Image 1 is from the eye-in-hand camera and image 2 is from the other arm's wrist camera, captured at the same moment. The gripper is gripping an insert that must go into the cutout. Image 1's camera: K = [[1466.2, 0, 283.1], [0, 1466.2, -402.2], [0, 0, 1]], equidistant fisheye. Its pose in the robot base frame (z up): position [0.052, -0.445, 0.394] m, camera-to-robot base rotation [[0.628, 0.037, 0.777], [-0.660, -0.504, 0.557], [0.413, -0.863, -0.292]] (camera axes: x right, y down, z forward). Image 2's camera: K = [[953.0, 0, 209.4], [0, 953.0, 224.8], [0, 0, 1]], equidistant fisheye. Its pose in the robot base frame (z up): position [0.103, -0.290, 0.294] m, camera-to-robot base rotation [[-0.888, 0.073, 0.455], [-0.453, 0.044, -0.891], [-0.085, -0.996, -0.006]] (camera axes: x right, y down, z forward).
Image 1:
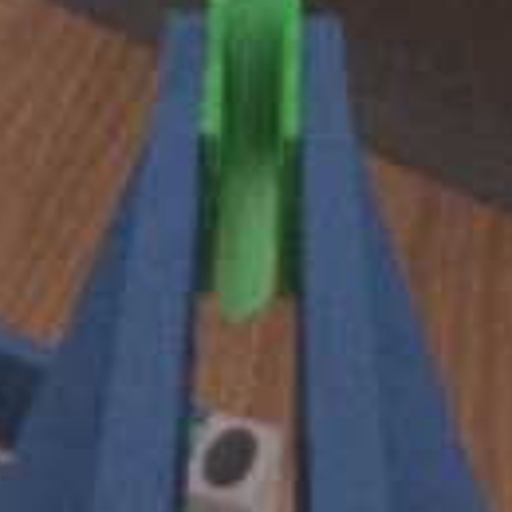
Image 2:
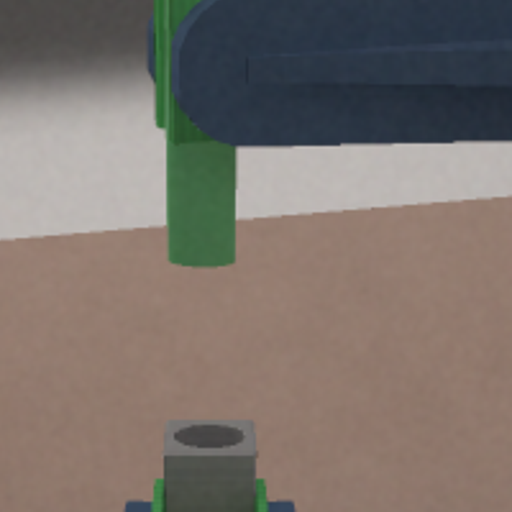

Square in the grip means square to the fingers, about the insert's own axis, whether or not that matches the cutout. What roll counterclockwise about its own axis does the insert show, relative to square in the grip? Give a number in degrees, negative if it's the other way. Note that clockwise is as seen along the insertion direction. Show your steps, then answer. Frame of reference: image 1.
Across its tip, its midline runs from [226, 285] to [266, 297]
Square in the fingers, that would run from [224, 291] to [268, 292]
So it's rolled about 21° clockwise
Final answer: -21

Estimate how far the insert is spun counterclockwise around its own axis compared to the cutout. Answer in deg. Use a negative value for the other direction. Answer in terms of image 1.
-4

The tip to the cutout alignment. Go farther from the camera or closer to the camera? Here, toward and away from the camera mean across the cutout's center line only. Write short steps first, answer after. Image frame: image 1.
Image 1: tip at [246, 291], cutout at [229, 456]
Image 2: tip at [201, 260], cutout at [209, 435]
Let g be the gap along the axis, d the offset away from image 1's camera, and s the offset to the right in image 1
s ≈ 1.6 mm
In image 1 it looks 17.8 mm out along the axis: 0.64 g + 0.77 d - 0.01 s = 17.8
In image 2 it looks 22.9 mm out along the axis: 0.82 g - 0.18 d + 0.55 s = 22.9
Solving: g = 27.0 mm, d = 0.7 mm
Final answer: Closer

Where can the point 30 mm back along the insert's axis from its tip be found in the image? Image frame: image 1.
[253, 64]

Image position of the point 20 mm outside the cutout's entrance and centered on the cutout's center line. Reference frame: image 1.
[230, 342]

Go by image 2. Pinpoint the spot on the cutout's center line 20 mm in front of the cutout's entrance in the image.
[209, 312]

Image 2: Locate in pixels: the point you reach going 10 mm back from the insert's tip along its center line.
[201, 188]

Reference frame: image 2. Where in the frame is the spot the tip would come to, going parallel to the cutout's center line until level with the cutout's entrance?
[202, 430]

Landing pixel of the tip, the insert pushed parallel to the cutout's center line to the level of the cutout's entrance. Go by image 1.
[243, 452]

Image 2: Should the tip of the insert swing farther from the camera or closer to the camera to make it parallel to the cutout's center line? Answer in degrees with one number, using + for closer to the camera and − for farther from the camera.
0
